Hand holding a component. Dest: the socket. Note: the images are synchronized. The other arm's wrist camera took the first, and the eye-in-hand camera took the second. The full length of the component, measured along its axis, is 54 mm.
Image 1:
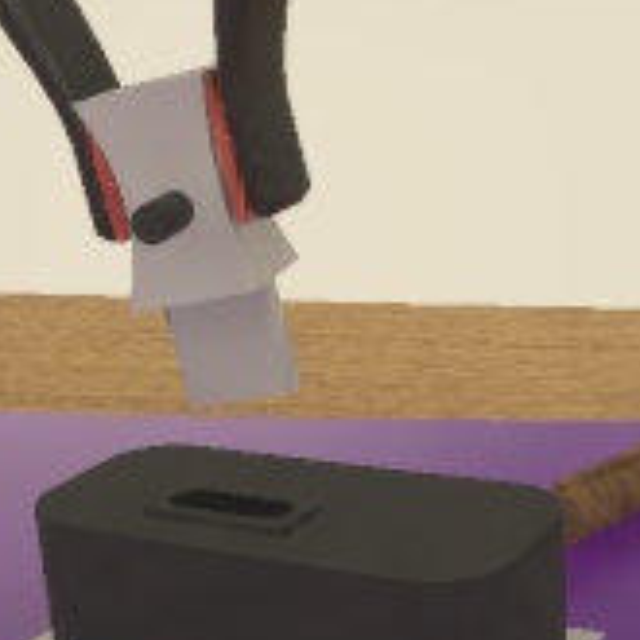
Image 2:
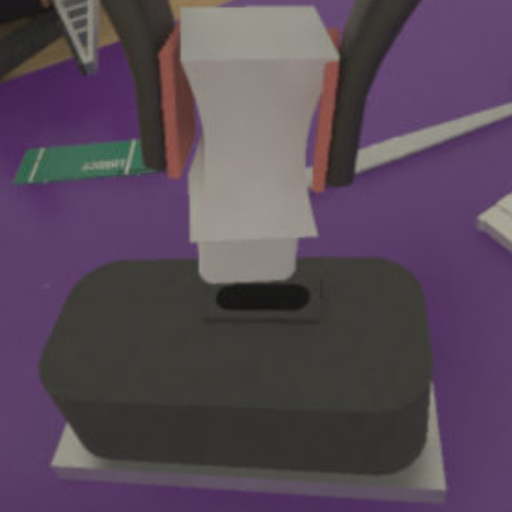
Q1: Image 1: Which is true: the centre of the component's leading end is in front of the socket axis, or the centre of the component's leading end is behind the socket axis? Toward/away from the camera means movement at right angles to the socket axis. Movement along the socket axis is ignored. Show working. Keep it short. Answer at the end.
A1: Image 1: leading end at [246, 396], socket at [231, 503]
Image 2: leading end at [247, 273], socket at [262, 297]
Let g be the gap along the axis, d the offset away from image 1's camera, and s the offset to the right in image 1
s ≈ 4.2 mm
In image 1 it looks 17.5 mm out along the axis: 0.93 g + 0.36 d = 17.5
In image 2 it looks 5.5 mm out along the axis: 0.65 g - 0.72 d - 0.25 s = 5.5
Solving: g = 16.6 mm, d = 5.8 mm
Answer: Behind
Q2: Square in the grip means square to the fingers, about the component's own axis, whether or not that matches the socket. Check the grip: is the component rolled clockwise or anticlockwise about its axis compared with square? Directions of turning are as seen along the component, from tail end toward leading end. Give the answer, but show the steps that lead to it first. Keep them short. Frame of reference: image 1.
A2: Across its leading end, its midline runs from [195, 404] to [298, 387]
Square in the fingers, that would run from [200, 400] to [293, 392]
So it's rolled about 13° anticlockwise
Answer: Anticlockwise
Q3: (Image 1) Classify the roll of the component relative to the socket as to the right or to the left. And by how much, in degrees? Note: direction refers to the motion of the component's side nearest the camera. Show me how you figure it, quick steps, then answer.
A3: Across its leading end, its midline runs from [195, 404] to [298, 387]
Matched to the socket, that would run from [200, 400] to [293, 392]
So it's rolled about 13° to the right
Answer: Right, 13 deg
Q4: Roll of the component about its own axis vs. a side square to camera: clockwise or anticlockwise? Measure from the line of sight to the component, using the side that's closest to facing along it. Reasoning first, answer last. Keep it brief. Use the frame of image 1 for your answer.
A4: Across its leading end, its midline runs from [195, 404] to [298, 387]
Square to the camera, that would run from [191, 410] to [301, 381]
So it's rolled about 24° clockwise
Answer: Clockwise
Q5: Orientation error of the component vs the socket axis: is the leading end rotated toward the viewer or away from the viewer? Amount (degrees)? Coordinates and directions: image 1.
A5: Toward, 3 deg
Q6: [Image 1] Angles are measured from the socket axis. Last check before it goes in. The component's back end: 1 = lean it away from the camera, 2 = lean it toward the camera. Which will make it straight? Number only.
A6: 2
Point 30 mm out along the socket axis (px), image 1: [214, 328]
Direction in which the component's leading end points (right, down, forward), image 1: [0.25, 0.96, 0.15]
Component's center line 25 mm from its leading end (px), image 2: [249, 178]
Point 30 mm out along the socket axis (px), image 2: [242, 203]
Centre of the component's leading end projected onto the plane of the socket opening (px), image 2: [258, 321]
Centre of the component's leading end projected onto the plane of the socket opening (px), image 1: [254, 489]
